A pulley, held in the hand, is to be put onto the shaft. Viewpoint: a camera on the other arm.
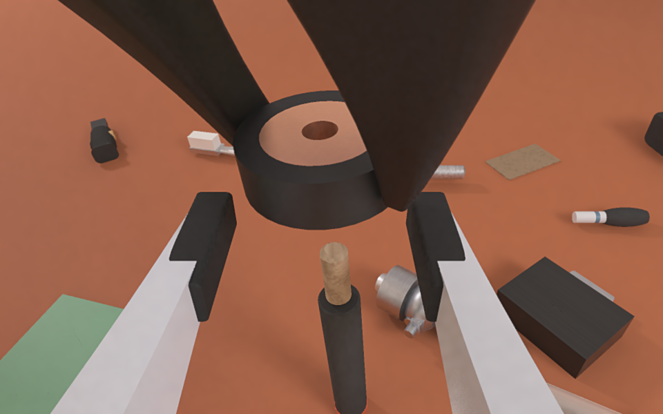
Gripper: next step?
It's lined up and straight, so slide it straight on.
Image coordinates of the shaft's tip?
(333, 248)
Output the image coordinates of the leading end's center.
(325, 176)
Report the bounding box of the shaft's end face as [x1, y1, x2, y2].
[324, 242, 342, 255]
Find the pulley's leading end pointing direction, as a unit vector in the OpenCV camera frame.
[0.07, 0.75, 0.65]
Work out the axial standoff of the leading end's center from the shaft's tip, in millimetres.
25 mm
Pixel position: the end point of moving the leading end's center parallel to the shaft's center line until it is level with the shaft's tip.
(333, 248)
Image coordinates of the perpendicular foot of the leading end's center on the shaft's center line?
(325, 176)
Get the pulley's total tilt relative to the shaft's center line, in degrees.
0.1°
